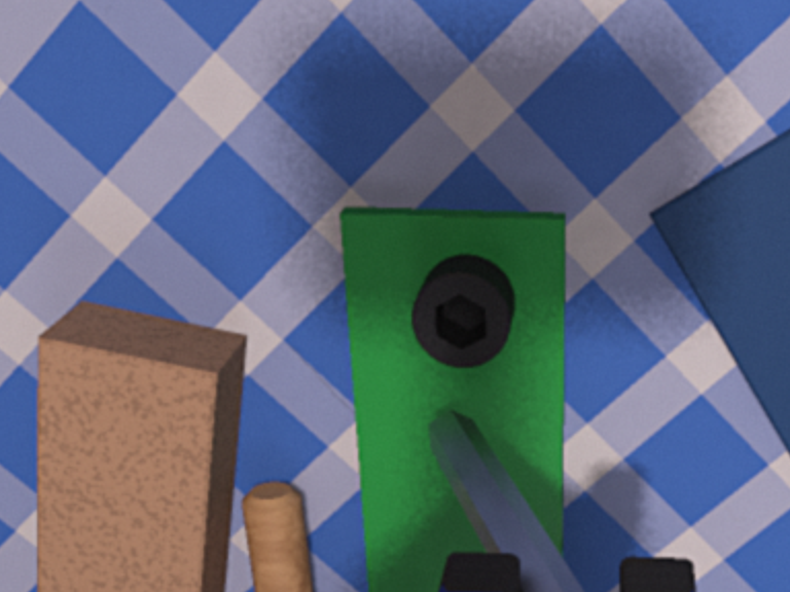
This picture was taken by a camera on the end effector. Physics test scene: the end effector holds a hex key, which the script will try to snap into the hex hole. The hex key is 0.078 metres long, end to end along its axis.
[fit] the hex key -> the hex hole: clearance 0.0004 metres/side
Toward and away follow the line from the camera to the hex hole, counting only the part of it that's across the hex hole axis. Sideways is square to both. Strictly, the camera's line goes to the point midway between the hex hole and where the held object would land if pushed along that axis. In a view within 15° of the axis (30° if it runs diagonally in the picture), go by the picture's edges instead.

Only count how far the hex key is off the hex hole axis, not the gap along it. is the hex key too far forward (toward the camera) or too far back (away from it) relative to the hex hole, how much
too far back, 18 mm

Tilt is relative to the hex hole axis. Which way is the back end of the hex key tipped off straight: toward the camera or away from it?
The back end is tipped toward the camera.

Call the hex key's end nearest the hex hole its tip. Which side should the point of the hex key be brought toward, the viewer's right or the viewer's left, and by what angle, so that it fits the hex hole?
The viewer's right, 18°

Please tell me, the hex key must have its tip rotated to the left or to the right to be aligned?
To the right.
